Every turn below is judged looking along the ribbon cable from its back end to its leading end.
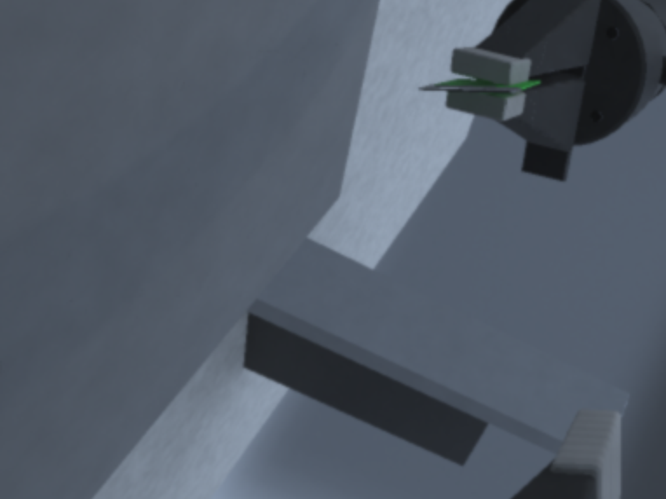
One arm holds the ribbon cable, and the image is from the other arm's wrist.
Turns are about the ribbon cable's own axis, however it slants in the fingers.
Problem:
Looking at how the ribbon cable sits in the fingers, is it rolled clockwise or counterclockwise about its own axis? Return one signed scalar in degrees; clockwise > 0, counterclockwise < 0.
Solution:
11
